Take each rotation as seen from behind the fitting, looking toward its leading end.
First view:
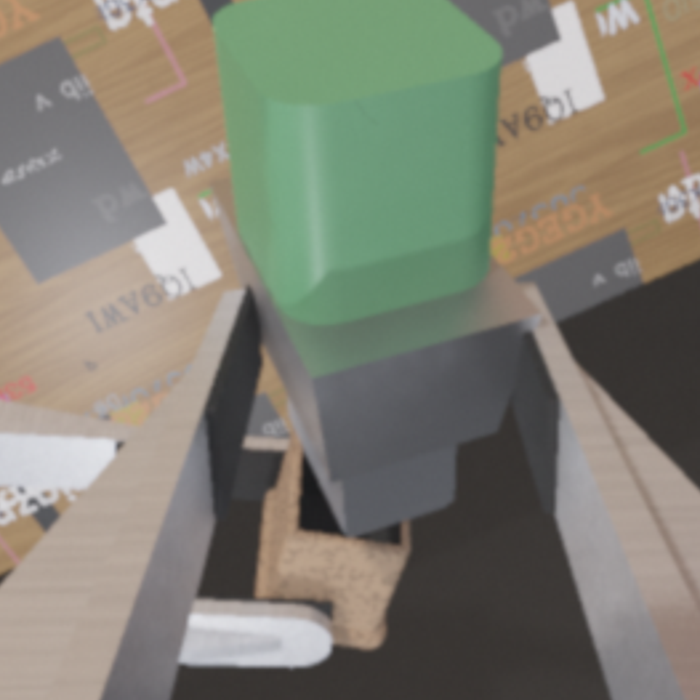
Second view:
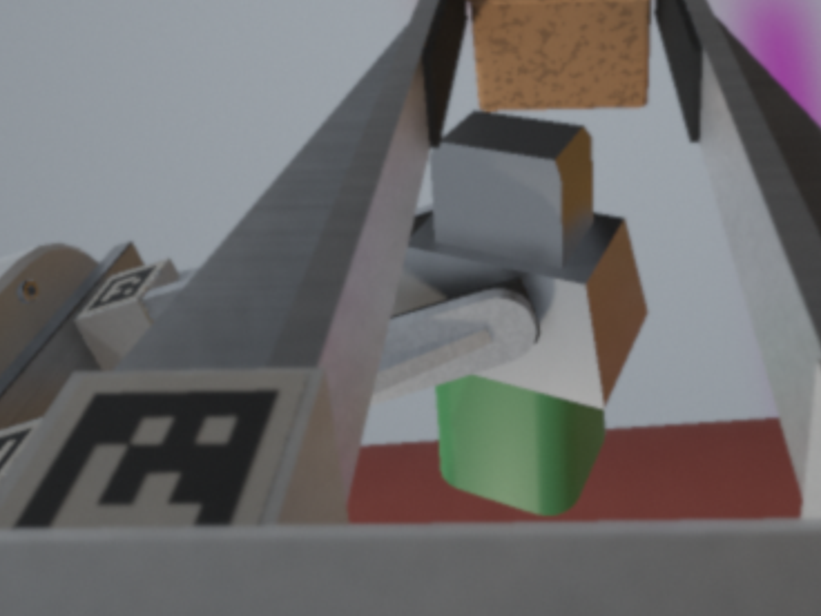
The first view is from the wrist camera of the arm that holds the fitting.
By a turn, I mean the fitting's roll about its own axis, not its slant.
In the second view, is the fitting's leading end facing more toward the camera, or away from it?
Toward
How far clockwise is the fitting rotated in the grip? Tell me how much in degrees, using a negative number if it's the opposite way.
-21.1
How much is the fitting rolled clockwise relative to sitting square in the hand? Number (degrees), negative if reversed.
-21.1
